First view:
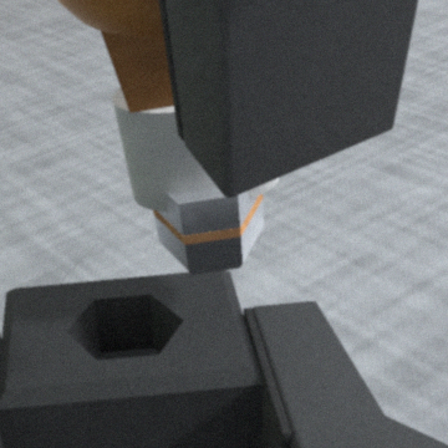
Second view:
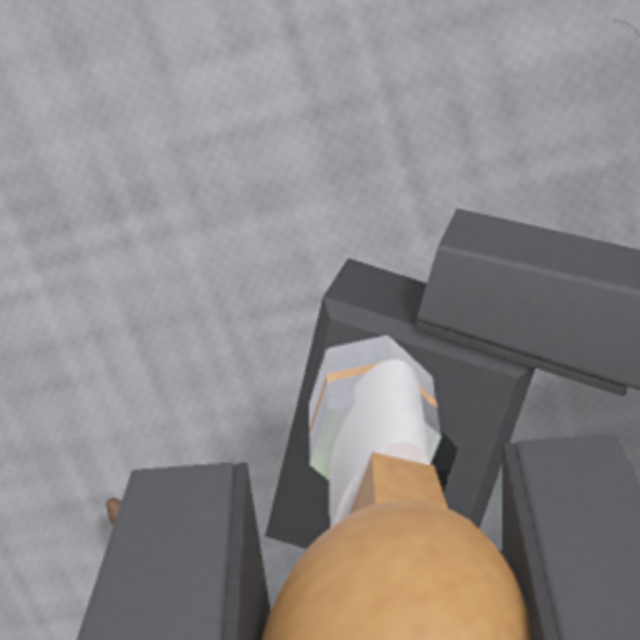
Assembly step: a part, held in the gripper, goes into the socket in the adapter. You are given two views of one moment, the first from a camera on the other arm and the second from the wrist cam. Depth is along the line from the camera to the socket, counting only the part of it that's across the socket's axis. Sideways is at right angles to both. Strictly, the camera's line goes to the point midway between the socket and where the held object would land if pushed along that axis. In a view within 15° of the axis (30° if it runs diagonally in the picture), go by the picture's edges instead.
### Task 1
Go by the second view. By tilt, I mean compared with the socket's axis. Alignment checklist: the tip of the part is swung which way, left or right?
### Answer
left

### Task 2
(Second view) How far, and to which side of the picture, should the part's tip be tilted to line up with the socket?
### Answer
14.8° to the right

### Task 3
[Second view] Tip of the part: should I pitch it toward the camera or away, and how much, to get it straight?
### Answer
Away, 5.4°

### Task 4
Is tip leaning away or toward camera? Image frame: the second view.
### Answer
toward

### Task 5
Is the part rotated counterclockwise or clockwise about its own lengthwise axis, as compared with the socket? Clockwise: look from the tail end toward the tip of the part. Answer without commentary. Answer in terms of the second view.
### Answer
Clockwise

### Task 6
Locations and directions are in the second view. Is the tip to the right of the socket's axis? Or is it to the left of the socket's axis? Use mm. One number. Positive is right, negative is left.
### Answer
-5.6

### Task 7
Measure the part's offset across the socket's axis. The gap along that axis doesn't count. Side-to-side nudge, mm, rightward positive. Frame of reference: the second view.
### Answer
5.6 mm

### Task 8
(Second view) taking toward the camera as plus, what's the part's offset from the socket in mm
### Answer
+11.1 mm

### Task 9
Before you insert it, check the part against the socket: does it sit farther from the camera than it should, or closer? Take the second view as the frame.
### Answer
Closer
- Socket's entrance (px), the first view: [125, 325]
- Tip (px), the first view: [212, 242]
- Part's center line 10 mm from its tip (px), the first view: [204, 179]
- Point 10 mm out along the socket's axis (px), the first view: [118, 256]
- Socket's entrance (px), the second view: [394, 459]
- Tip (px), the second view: [369, 382]
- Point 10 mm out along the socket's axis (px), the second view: [380, 499]
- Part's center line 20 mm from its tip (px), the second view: [379, 502]
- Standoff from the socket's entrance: 8.1 mm
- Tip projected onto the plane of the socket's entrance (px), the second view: [383, 354]
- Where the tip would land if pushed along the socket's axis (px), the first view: [212, 297]
